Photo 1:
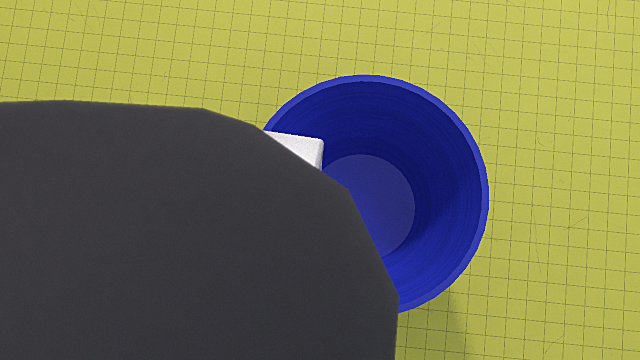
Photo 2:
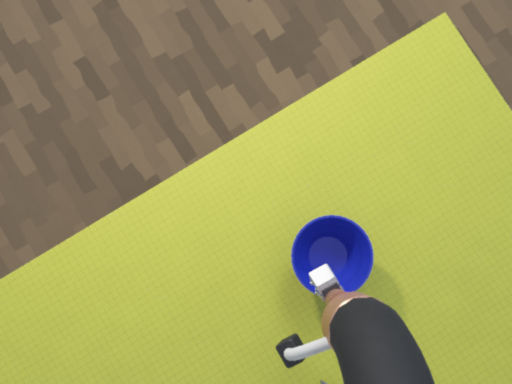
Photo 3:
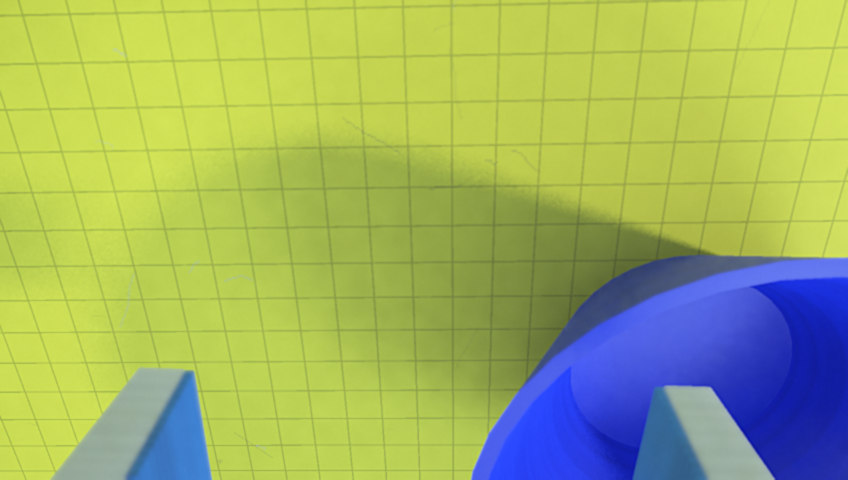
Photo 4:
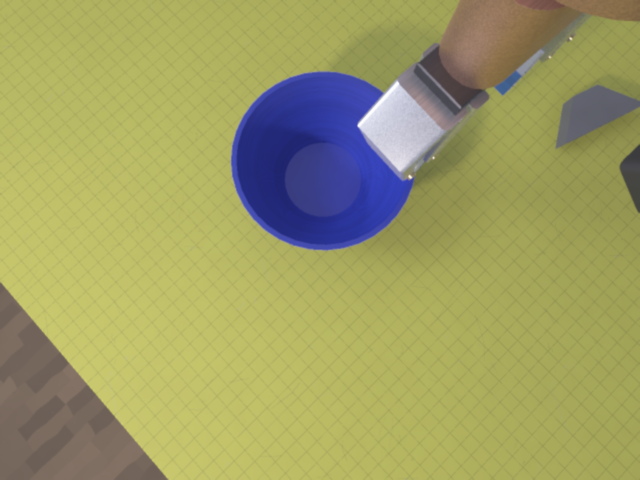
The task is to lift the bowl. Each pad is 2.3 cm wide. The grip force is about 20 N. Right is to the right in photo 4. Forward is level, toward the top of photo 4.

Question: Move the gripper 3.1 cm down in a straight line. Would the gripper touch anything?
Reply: Yes
